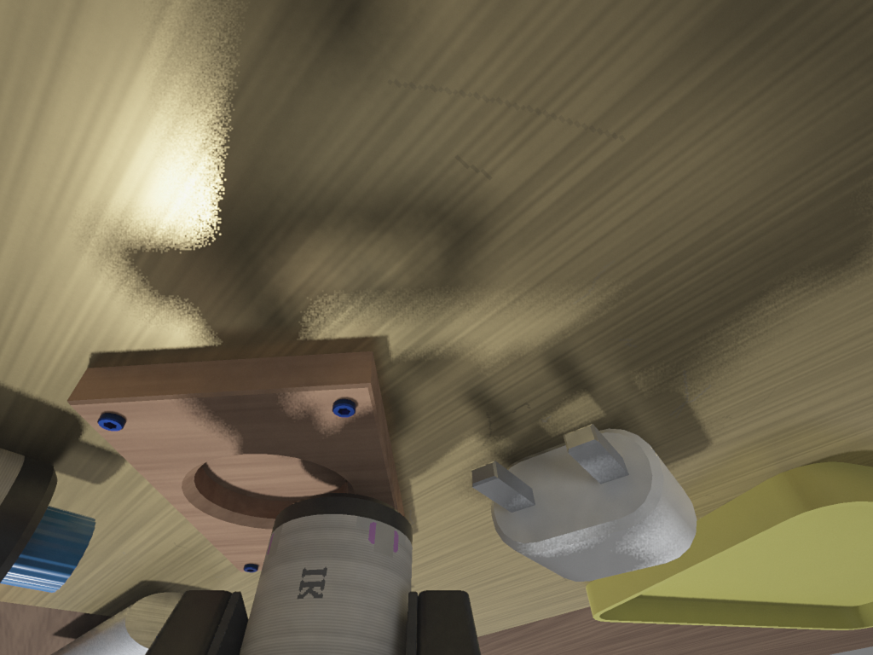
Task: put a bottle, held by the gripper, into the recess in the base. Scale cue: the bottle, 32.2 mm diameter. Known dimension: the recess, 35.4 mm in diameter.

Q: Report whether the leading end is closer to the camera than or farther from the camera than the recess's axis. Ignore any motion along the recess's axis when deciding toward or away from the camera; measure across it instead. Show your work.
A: Leading end at [345, 523], recess at [271, 496]
Gap along the axis ≈ 4.9 mm
Pushed straight in, it lands at [347, 503]
Its miss has a component of 2.0 px farther from the camera
Scale that way ≈ 1.83 px/mm
Offset = 2.0 / 1.83 = 1.1 mm
So: Farther
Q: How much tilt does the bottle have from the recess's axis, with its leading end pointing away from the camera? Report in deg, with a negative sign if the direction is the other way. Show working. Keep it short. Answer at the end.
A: If it were straight, the bottle would be seen about 68° from end-on
It's seen about 64° from end-on
Its tail end leans 68 - 64 = 4° closer to the camera, so its leading end points farther from the camera
So: 4
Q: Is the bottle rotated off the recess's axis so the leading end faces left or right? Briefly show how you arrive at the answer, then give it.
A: Leading end at [345, 523]
20 mm back along its center line: [332, 618]
If it were straight, that would be at [337, 620]
The difference has a component of 5.7 px left
At about 4.89 px/mm, that's 5.7 / 4.89 = 1.2 mm
Its tail end leans asin(1.2 / 20) = 3° that way, so its leading end points right
So: Right
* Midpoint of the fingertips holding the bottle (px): [330, 622]
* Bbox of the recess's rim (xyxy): [191, 458, 347, 526]
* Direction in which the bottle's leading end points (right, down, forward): [0.00, -0.66, 0.75]
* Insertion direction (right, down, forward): [-0.04, -0.71, 0.70]
